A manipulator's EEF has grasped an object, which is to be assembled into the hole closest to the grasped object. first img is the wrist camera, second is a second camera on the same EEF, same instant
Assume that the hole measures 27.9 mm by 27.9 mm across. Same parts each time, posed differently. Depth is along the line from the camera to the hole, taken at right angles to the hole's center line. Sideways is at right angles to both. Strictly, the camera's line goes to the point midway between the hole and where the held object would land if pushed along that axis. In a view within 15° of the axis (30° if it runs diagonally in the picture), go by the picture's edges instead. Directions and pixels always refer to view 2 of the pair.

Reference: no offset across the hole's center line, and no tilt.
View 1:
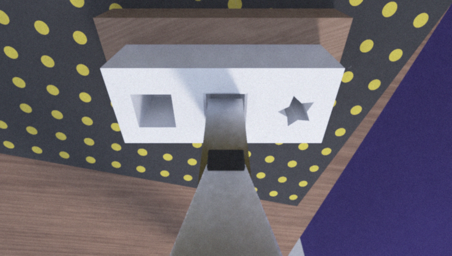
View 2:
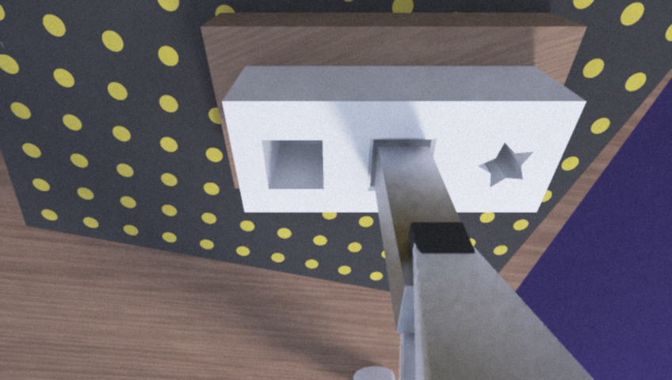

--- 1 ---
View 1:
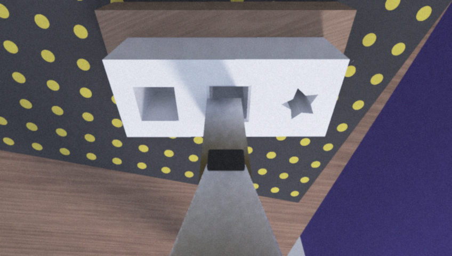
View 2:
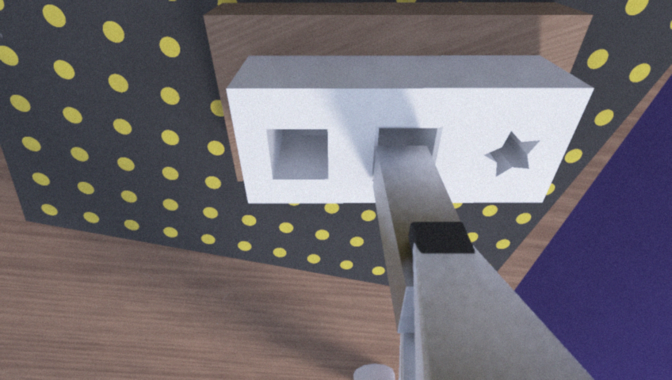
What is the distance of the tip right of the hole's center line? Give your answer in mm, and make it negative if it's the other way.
-5
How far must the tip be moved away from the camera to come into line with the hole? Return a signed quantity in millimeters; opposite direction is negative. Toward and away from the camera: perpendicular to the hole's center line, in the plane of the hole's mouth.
-3
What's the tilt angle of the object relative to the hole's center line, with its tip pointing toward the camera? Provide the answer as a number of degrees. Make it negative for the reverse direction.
0
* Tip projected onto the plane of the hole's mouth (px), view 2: [397, 163]
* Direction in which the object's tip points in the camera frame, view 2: [-0.02, -0.60, 0.80]
